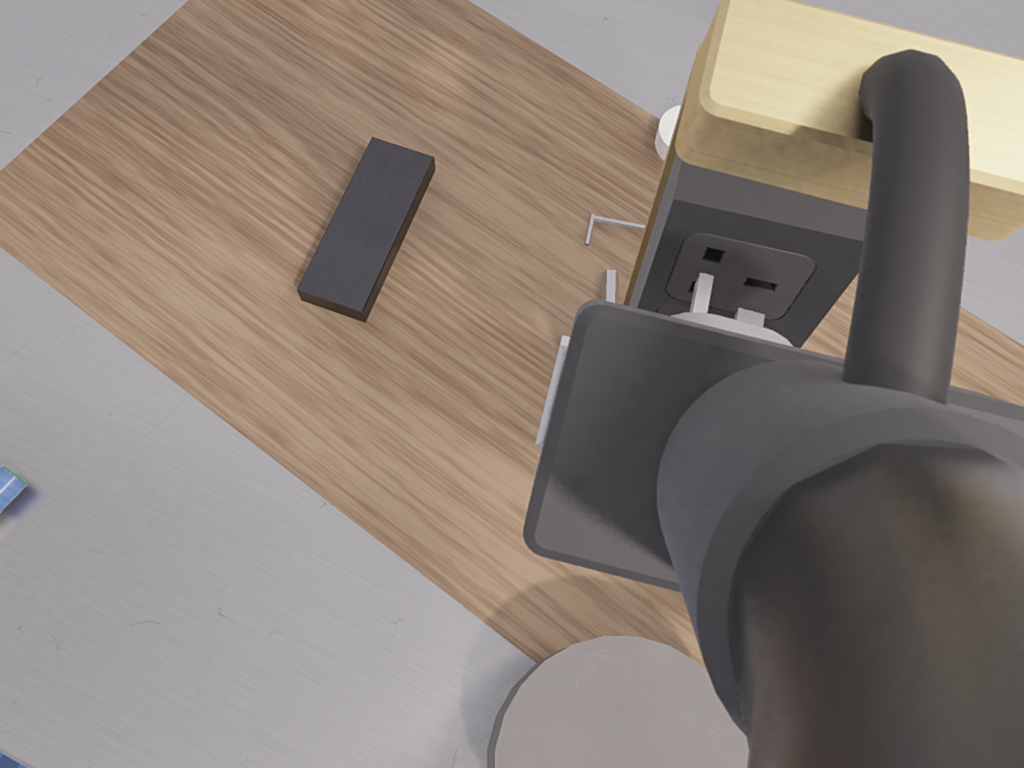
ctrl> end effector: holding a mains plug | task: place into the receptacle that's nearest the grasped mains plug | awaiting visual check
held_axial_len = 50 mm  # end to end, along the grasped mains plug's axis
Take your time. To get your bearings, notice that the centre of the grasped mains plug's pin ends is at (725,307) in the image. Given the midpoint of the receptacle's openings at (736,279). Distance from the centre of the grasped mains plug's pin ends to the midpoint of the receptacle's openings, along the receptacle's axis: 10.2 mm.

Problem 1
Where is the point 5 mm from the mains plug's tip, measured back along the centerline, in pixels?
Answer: (723,320)
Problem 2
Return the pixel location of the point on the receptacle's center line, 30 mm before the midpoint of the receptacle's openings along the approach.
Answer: (720,367)
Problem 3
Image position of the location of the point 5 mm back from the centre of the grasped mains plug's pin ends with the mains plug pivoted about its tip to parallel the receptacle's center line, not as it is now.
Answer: (723,321)
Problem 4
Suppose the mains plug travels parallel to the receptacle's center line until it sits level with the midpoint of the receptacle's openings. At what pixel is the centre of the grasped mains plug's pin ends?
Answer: (731,278)
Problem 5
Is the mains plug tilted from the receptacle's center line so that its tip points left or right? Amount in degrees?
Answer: left, 1 degree
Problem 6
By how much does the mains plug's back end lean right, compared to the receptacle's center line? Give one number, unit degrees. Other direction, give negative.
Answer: 1
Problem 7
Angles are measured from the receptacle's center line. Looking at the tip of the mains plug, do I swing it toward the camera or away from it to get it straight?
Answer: Toward
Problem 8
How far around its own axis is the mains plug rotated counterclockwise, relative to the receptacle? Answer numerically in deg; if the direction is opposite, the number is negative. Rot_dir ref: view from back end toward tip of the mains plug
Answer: -2
